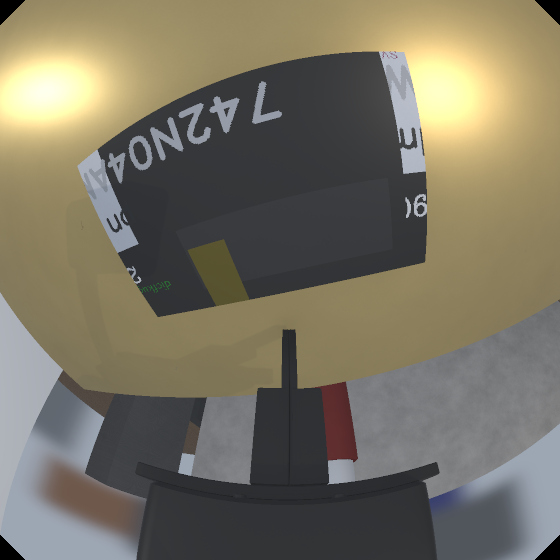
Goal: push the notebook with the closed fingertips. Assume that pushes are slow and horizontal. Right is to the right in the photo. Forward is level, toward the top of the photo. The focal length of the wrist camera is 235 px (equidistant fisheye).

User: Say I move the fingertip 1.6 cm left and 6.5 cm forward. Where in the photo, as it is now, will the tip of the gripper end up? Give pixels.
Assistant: [255, 228]

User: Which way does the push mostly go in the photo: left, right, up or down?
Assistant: up

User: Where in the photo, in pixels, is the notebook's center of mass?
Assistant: [249, 194]

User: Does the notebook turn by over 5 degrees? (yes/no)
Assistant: no
